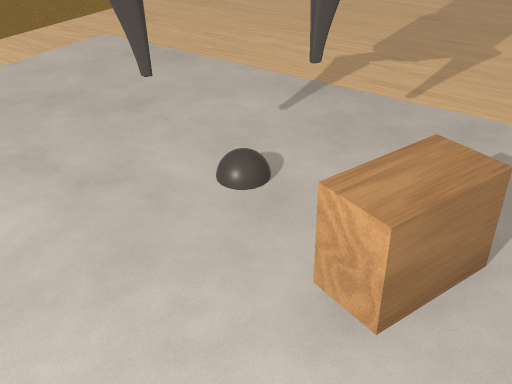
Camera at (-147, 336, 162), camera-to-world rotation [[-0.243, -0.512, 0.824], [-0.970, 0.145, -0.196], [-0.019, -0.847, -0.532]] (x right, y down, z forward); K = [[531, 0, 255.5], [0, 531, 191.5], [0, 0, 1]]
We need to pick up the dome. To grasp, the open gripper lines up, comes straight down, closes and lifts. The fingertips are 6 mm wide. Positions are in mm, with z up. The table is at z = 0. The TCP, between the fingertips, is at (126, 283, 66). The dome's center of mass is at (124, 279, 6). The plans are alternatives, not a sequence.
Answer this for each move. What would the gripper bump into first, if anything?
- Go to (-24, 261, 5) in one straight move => The wooden block
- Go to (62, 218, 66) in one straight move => Nothing
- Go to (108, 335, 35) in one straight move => Nothing
